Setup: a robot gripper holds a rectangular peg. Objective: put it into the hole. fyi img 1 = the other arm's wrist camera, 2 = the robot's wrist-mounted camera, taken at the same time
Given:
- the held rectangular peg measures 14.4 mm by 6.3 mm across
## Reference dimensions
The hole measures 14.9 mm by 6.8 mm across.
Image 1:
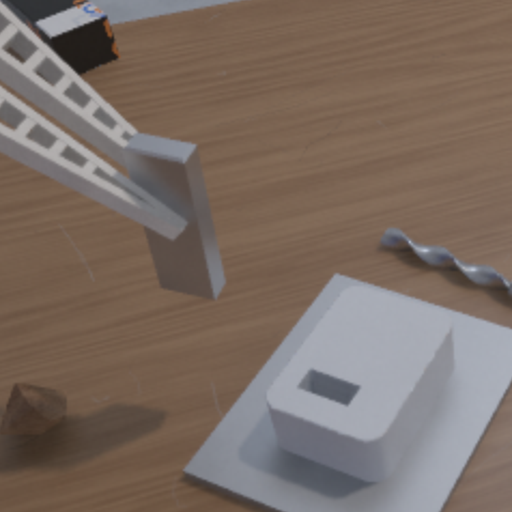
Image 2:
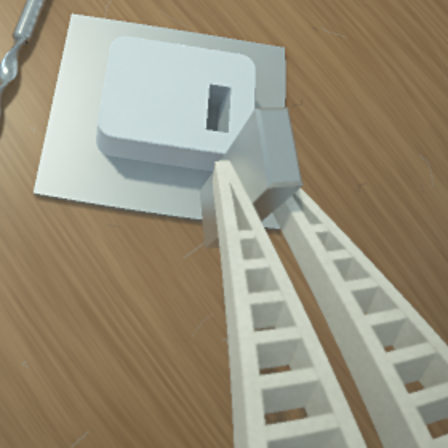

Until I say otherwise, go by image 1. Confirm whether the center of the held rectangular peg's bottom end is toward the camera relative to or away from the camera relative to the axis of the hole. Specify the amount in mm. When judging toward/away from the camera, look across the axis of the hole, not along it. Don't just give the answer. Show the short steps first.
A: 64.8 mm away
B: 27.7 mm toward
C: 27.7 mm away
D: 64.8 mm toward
Image 1: tip at (193, 286), hole at (328, 386)
Image 2: tip at (214, 219), hole at (218, 108)
Let g be the gap along the axis, d the offset away from image 1's camera, and s the offset to the right in image 1
s ≈ -25.5 mm
In image 1 it looks 31.5 mm out along the axis: 0.64 g + 0.77 d + 0.06 s = 31.5
In image 2 it looks -23.2 mm out along the axis: 0.45 g - 0.83 d + 0.33 s = -23.2
Solving: g = 18.3 mm, d = 27.7 mm
Answer: C
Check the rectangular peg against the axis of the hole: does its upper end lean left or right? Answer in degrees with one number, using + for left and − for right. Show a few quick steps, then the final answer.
Tip at (193, 286)
30 mm back along its center line: (171, 197)
If it were straight, that would be at (163, 194)
The difference has a component of 7.6 px right
At about 4.56 px/mm, that's 7.6 / 4.56 = 1.7 mm
Its upper end leans asin(1.7 / 30) = 3° that way, so its tip points left
Answer: -3
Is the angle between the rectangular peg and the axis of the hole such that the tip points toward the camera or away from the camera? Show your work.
If it were straight, the rectangular peg would be seen about 47° from end-on
It's seen about 44° from end-on
Its upper end leans 47 - 44 = 3° toward the camera, so its tip points away from the camera
Answer: Away
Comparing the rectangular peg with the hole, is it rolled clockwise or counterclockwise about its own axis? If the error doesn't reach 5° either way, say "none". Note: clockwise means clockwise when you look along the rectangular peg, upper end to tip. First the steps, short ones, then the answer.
Across its tip, its midline runs from (169, 281) to (218, 292)
Matched to the hole, that would run from (171, 278) to (216, 295)
So it's rolled about 11° counterclockwise
Answer: Counterclockwise
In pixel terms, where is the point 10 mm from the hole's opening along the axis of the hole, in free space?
(323, 361)
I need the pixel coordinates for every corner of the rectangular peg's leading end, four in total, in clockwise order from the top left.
(173, 274), (222, 285), (214, 299), (164, 288)
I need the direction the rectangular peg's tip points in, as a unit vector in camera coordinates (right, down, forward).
[-0.05, 0.66, 0.75]
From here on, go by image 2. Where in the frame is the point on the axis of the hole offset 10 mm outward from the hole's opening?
(227, 94)
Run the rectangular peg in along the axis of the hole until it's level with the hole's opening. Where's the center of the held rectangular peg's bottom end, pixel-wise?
(198, 232)
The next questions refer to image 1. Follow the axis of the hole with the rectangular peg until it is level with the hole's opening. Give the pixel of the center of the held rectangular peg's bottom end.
(209, 336)
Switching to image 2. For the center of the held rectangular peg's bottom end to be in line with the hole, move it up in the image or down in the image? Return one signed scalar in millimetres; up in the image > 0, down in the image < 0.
36.5
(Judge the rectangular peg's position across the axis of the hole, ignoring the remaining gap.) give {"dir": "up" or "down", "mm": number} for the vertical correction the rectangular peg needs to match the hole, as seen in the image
{"dir": "up", "mm": 36.5}
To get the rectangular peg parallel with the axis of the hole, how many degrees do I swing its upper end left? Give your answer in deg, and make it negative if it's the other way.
1
